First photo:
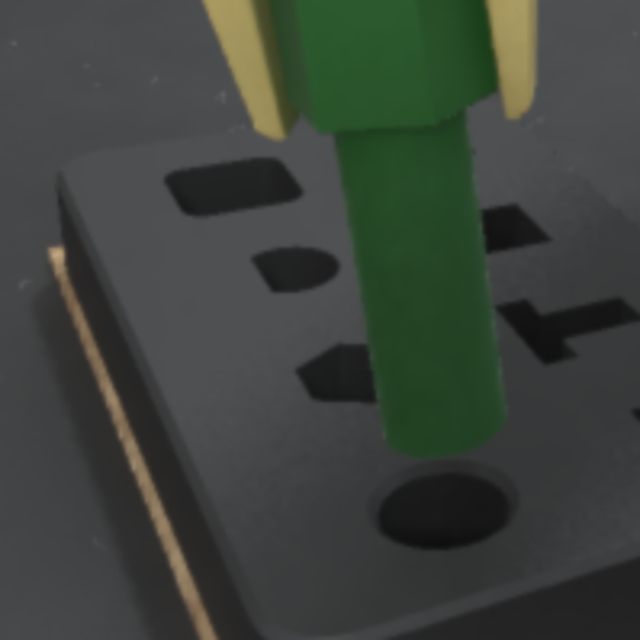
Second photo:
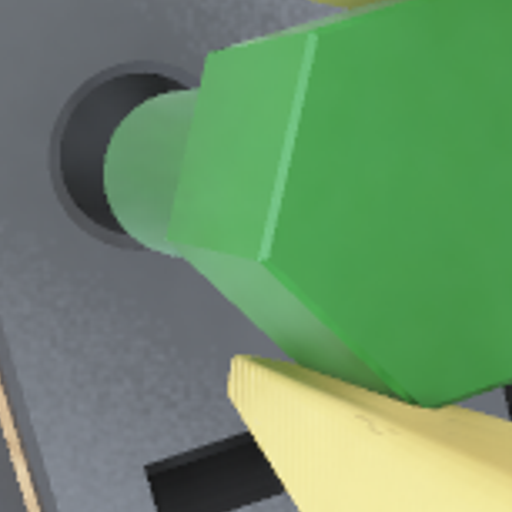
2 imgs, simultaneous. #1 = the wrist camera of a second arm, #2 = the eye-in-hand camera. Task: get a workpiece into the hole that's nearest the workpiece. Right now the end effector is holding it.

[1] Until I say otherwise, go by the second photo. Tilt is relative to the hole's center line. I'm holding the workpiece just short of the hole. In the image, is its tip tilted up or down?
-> Down

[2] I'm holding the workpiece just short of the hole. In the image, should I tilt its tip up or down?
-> Up

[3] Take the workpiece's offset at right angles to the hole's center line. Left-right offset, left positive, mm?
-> -2.2 mm

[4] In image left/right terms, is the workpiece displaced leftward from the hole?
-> No
